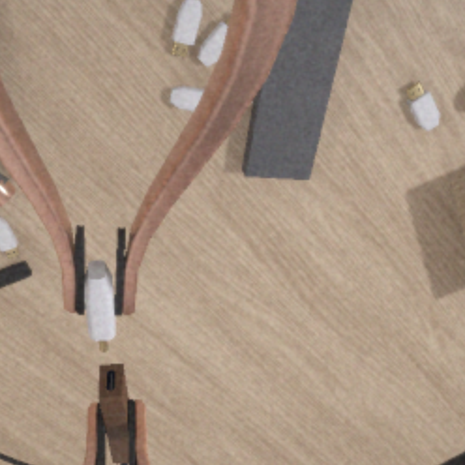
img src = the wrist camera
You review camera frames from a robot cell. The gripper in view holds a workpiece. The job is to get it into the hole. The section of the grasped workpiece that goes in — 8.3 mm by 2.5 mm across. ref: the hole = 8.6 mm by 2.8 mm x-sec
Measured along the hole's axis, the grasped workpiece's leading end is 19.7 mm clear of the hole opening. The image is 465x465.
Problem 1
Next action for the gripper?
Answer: Tilt the workpiece's tail end 3° left and 4° away from the camera, pivoting on its tip. Move the workpiece 2.6 mm away from the camera. Then slide it straight in.
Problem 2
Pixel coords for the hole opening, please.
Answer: (111, 380)
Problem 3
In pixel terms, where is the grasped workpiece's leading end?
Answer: (103, 342)
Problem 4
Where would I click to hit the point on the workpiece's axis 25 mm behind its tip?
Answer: (97, 279)
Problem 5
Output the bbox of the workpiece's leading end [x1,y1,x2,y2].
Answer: [99, 331, 108, 352]
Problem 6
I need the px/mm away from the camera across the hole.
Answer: 2.4
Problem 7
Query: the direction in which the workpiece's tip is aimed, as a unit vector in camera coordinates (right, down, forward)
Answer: [0.02, 0.70, 0.71]
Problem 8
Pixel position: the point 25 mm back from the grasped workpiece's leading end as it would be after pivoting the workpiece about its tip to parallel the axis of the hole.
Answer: (91, 275)
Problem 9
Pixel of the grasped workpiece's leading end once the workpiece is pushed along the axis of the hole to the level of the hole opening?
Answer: (112, 386)
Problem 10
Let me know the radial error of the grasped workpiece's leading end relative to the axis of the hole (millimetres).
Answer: 2.6 mm
